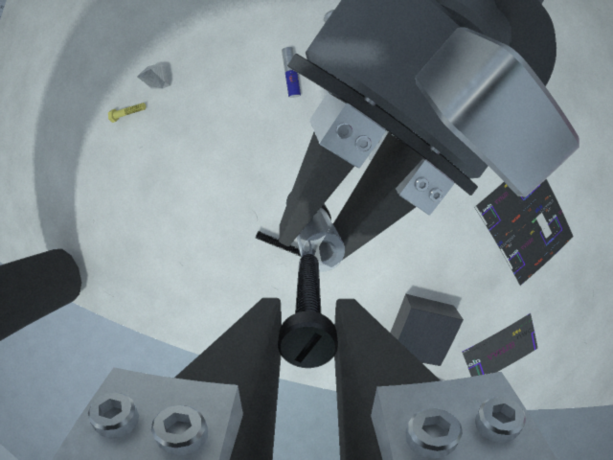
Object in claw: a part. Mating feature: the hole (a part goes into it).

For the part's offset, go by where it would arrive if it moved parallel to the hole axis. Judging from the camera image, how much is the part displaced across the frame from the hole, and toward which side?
7 mm toward the left
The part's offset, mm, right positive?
-7 mm
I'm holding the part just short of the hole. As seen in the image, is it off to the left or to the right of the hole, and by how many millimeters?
To the left, 7 mm
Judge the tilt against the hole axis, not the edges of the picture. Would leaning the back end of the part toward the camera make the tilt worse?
Yes
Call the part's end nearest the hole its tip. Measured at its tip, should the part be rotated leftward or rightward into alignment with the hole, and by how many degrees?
Leftward, 6°
